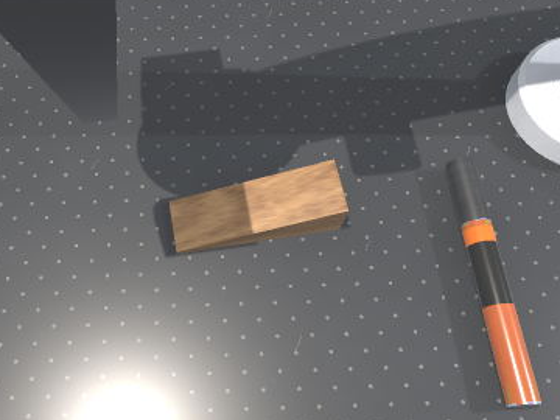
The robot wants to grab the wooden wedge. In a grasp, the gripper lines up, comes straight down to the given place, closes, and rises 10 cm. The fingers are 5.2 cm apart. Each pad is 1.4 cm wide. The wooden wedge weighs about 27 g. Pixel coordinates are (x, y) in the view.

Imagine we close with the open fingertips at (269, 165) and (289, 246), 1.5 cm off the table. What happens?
It's held firmly, and lifts cleanly.
